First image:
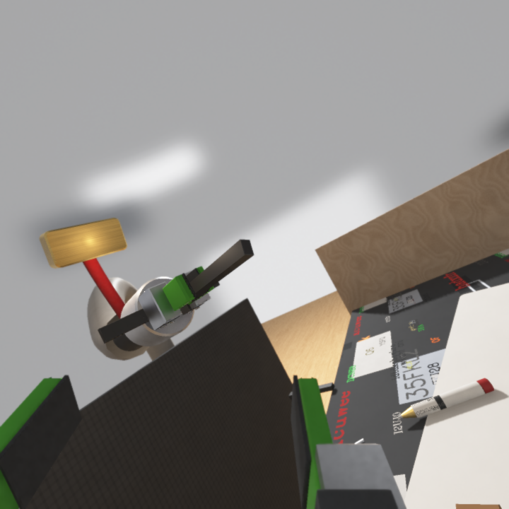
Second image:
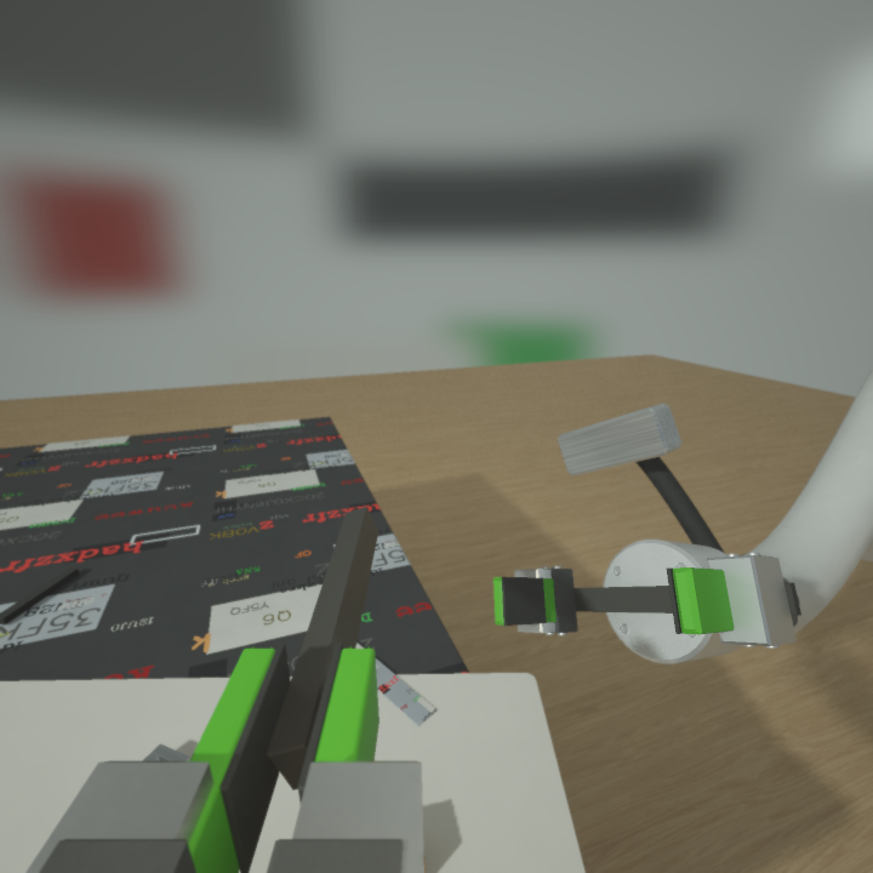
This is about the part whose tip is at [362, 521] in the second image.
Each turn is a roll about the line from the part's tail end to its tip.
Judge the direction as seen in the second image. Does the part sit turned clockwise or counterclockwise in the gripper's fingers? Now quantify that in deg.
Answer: 19° counterclockwise
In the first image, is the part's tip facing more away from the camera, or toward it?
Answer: toward
